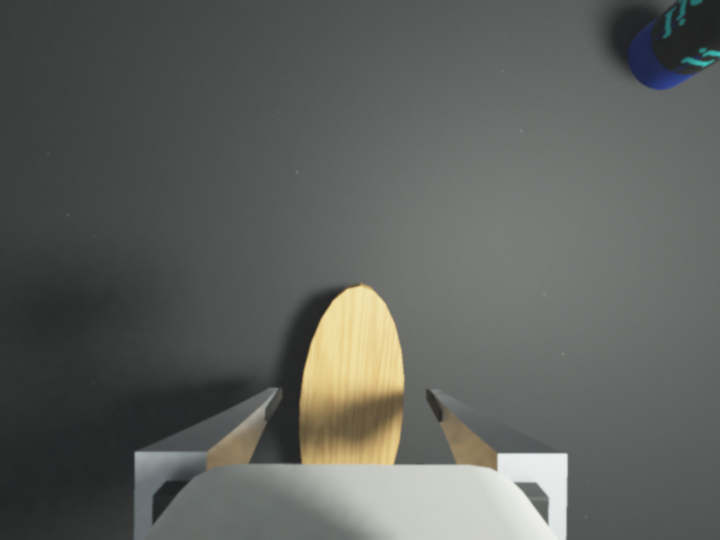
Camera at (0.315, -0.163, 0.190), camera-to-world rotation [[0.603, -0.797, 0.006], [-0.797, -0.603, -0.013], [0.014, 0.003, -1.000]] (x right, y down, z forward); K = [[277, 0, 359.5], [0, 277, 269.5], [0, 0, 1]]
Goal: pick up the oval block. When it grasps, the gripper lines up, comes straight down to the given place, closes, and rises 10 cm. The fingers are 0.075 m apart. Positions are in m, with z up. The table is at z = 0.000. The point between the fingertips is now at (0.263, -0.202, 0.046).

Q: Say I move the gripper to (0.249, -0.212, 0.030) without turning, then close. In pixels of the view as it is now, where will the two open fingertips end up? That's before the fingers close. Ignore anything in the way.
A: (289, 411) and (418, 412)

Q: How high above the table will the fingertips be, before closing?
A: 0.030 m

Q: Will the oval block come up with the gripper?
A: Yes

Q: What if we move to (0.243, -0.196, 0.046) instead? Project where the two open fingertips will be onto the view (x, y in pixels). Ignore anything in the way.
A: (250, 416) and (394, 417)

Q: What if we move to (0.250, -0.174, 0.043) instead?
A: (226, 378) and (368, 379)

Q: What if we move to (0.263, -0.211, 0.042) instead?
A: (297, 399) and (437, 401)

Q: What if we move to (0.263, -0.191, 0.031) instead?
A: (274, 370) and (405, 371)
